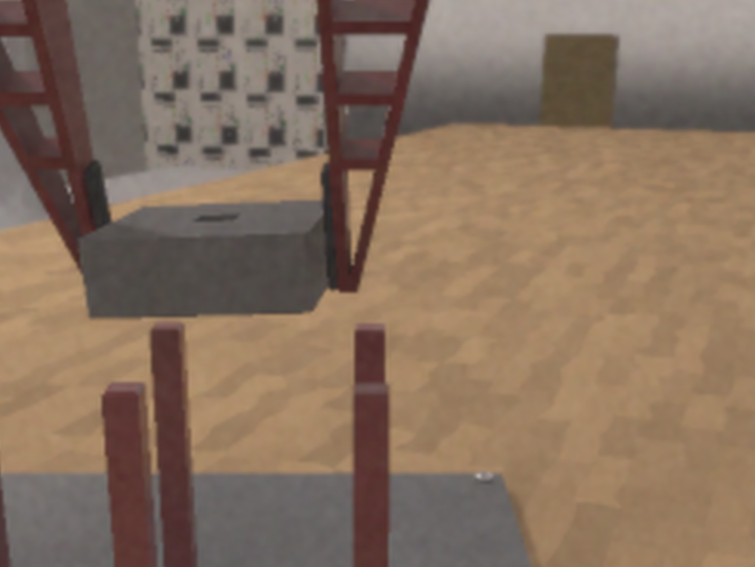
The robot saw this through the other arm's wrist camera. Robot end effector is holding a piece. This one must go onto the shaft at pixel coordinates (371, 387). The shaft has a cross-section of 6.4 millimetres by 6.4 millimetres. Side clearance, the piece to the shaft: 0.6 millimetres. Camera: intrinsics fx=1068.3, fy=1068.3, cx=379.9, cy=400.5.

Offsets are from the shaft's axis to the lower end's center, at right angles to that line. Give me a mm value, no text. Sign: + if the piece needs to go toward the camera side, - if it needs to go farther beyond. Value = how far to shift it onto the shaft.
20.2
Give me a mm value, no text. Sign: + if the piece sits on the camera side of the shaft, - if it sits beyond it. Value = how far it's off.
-20.2
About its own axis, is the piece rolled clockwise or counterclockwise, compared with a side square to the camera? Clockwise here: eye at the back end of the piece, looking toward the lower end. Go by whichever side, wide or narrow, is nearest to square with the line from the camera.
clockwise
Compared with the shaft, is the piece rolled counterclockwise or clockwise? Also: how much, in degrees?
5.6° clockwise
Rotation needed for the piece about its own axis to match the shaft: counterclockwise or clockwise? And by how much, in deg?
5.6° counterclockwise
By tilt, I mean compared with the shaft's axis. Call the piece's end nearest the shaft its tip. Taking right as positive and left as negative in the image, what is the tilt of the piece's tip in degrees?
3.2°
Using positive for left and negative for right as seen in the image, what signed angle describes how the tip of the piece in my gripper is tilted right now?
-3.2°
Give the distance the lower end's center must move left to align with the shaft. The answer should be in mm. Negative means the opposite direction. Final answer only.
-25.9
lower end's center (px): (223, 291)
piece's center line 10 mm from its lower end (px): (218, 237)
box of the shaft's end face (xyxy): [356, 382, 387, 392]
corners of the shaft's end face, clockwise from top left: (356, 382), (386, 382), (387, 392), (356, 392)
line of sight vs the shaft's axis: 72.4°
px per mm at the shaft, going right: 5.8
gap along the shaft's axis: 12.7 mm
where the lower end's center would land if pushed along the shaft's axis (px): (226, 357)
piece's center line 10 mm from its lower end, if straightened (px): (221, 237)
